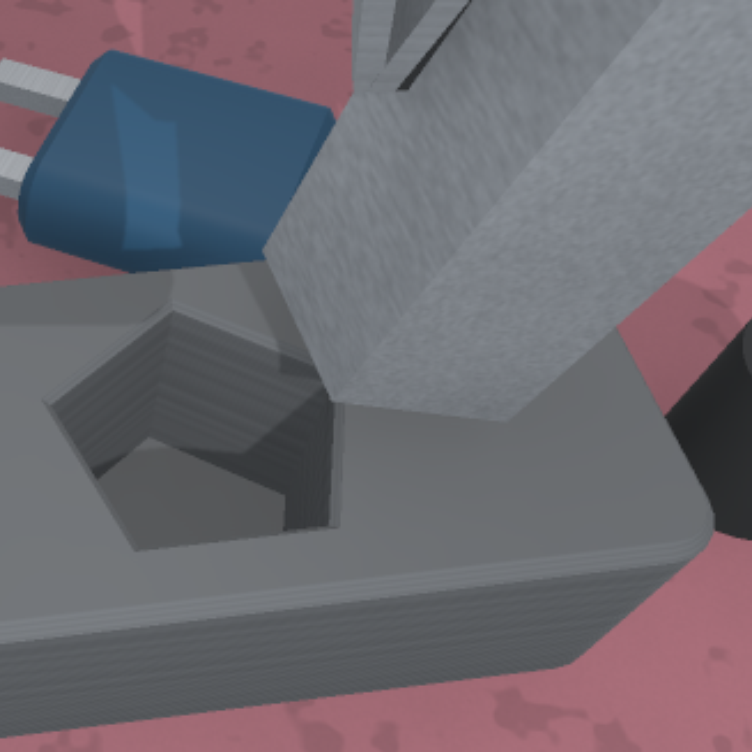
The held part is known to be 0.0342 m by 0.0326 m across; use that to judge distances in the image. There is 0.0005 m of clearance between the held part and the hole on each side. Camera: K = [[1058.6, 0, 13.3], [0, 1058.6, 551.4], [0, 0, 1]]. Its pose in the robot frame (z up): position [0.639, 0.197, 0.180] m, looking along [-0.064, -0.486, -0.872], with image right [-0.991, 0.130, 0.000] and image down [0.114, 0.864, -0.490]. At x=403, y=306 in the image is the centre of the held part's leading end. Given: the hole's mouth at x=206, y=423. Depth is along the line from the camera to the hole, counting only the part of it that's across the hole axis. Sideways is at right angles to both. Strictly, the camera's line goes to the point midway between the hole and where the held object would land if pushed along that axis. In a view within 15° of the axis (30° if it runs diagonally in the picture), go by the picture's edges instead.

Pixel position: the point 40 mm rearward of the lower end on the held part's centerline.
x=641, y=15

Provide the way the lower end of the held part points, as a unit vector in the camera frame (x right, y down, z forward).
[-0.17, 0.41, 0.90]

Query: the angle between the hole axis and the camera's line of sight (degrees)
38 degrees

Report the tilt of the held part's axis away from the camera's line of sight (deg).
47 degrees

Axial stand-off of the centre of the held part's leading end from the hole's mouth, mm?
6.8 mm

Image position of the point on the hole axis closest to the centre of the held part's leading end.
x=215, y=387

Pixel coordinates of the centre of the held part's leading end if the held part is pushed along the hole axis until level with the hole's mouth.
x=385, y=344

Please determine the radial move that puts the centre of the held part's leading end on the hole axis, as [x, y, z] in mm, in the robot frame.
[24.7, 8.8, 0.0]

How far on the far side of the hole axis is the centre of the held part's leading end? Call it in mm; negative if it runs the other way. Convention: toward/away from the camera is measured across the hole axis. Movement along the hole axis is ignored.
20.2

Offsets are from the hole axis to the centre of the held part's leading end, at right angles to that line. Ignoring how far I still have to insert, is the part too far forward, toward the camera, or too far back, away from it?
It's too far back.

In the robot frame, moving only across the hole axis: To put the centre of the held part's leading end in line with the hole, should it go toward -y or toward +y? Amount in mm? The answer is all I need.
+y, 8.8 mm

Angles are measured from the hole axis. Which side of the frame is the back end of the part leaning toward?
Right

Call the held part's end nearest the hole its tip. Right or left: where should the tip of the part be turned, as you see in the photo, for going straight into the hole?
right

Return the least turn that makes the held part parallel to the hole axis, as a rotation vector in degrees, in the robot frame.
[6, 9, 0]

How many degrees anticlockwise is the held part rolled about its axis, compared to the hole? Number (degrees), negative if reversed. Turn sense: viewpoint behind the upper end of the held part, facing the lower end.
-8

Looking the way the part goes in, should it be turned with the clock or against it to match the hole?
Against it

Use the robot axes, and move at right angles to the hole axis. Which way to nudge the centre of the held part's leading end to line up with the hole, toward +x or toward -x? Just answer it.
+x

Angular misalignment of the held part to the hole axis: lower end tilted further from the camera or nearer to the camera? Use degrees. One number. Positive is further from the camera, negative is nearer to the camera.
1

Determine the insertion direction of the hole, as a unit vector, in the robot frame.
[0.00, 0.00, -1.00]

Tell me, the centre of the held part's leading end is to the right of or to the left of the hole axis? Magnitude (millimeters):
Right, 16.7 mm

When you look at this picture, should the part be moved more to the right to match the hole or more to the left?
left

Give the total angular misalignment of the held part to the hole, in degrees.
11 degrees

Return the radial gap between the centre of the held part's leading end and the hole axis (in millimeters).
26.2 mm
